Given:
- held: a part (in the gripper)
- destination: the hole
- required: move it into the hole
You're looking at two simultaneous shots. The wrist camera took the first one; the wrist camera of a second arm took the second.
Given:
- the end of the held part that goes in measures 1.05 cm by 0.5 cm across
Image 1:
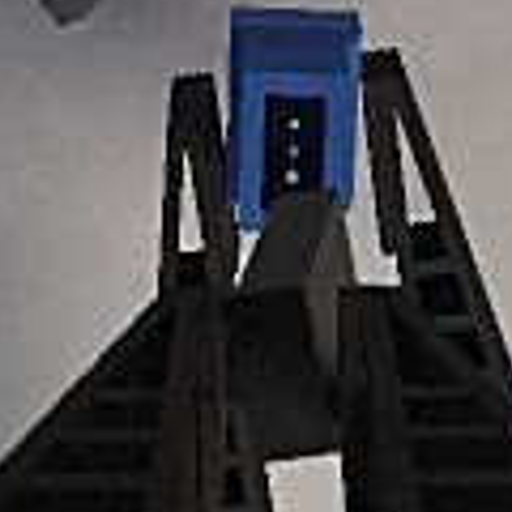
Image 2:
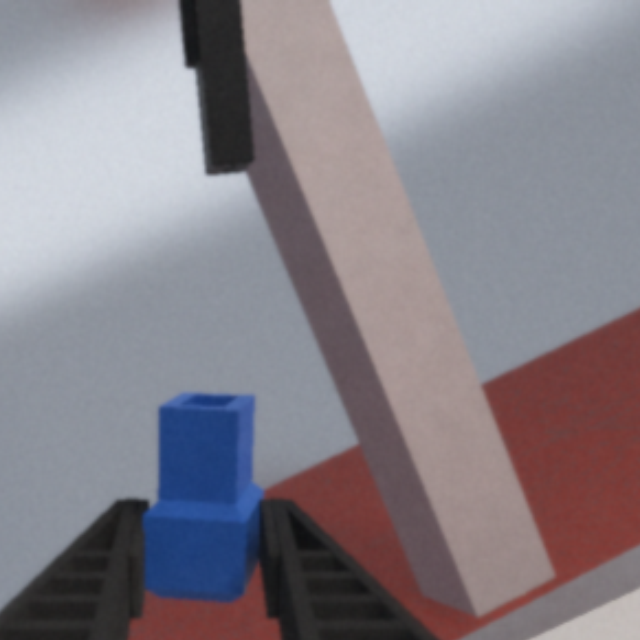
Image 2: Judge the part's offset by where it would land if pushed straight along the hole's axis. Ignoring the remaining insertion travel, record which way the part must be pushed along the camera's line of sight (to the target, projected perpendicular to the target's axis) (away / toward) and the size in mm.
Away, 0.7 mm
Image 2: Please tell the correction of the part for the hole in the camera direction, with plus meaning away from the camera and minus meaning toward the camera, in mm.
+0.7 mm
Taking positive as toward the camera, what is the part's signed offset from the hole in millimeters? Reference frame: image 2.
+0.7 mm
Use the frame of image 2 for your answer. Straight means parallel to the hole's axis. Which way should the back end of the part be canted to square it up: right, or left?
It should be canted right.
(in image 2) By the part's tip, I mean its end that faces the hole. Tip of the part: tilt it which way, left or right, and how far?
7° to the left
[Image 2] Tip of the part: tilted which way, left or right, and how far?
7° to the right
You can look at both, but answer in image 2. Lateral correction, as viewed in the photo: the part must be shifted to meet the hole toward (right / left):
Left
